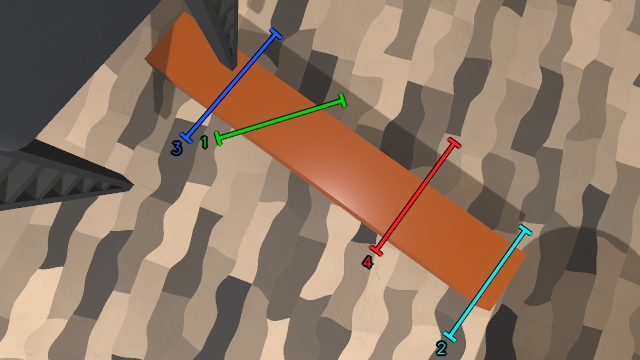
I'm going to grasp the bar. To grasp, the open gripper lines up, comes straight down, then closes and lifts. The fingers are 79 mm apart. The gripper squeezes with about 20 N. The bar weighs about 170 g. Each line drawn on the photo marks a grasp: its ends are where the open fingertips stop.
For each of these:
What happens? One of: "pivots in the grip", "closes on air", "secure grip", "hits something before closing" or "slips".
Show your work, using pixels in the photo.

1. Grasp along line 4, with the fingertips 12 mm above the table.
Open fingertips: [376, 250] and [454, 142]
Way in: clear.
The fingers overlap it by 8 mm from their tips.
Width at the pads: 37 mm
Once gripped, the pads press on it about 5° from head-on.
Weight: about 170 g
Center of mass: [328, 157], 54 mm horizontally from the middle of where it's gripped
The pads can hold that.
Answer: secure grip
